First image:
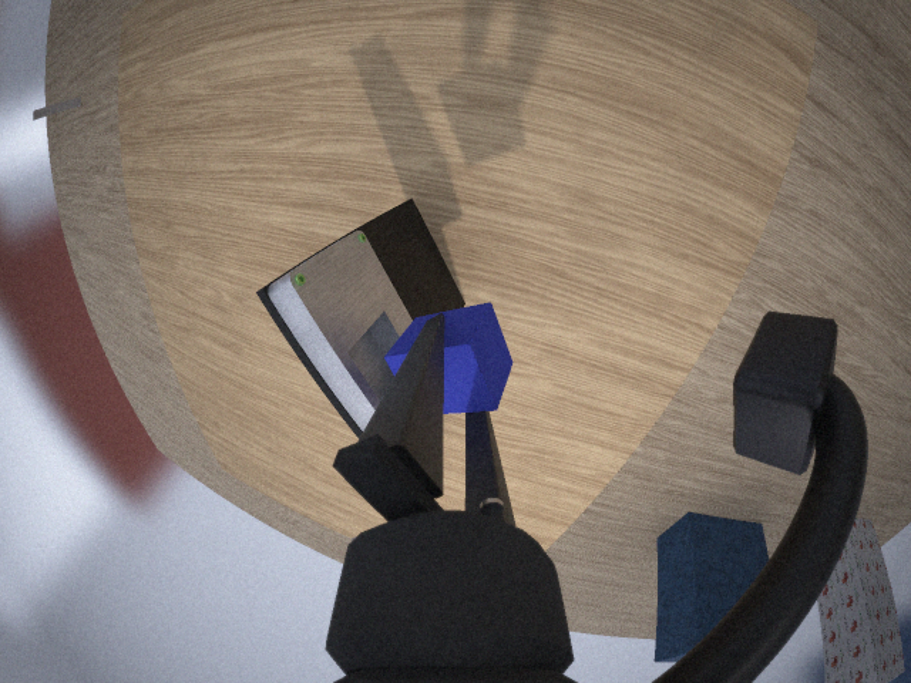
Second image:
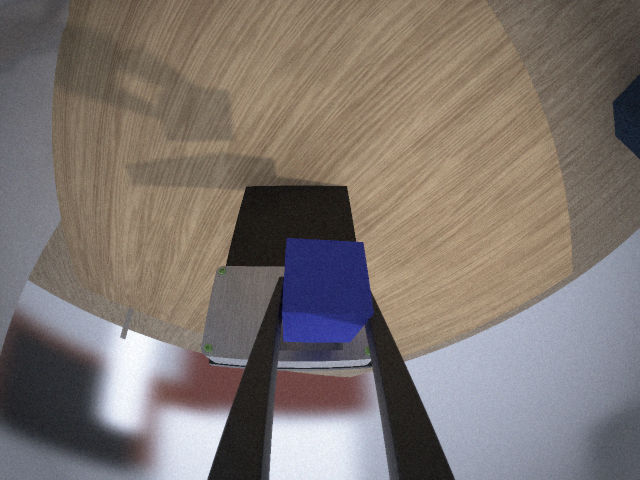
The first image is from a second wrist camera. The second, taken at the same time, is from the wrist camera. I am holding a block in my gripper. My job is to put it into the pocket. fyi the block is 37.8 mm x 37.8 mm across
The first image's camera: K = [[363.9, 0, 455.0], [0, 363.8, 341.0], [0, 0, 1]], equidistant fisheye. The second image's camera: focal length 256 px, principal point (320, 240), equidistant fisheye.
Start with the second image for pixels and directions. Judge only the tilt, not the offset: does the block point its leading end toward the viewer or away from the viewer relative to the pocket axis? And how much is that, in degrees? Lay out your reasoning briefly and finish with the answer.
Leading end at (316, 312)
30 mm back along its center line: (322, 289)
If it were straight, that would be at (318, 287)
The difference has a component of 2.1 px toward the viewer
At about 1.76 px/mm, that's 2.1 / 1.76 = 1.2 mm
Its back end leans asin(1.2 / 30) = 2° that way, so its leading end points away from the viewer
=> Away, 2°
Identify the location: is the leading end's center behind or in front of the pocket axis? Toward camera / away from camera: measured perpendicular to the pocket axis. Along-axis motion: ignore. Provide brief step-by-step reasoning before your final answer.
The second image: leading end at (316, 312), pocket at (308, 319)
The first image: leading end at (415, 365), pocket at (387, 361)
Let g be the gap along the axis, d the offset away from the second image's camera, and s the offset to the right in the second image
s ≈ 5.1 mm
In the second image it looks 4.4 mm out along the axis: 0.38 g + 0.92 d - 0.04 s = 4.4
In the first image it looks 14.2 mm out along the axis: 0.78 g + 0.57 d + 0.26 s = 14.2
Solving: g = 18.4 mm, d = -2.6 mm
=> In front
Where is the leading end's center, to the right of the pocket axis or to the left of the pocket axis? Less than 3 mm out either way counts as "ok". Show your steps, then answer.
Leading end at (316, 312), pocket at (308, 319)
Gap along the axis ≈ 18.4 mm
Pushed straight in, it lands at (315, 323)
Its miss has a component of 7.8 px to the right
Scale that way ≈ 1.52 px/mm
Offset = 7.8 / 1.52 = 5.1 mm
=> Right
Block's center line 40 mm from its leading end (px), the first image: (483, 356)
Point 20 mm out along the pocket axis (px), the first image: (415, 354)
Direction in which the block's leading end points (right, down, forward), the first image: [-0.88, 0.14, 0.46]
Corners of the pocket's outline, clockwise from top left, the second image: (277, 290), (338, 290), (343, 349), (273, 350)
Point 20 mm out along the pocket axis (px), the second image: (308, 306)
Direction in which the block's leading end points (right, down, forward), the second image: [-0.12, 0.61, 0.78]
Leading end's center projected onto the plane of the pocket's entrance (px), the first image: (389, 371)
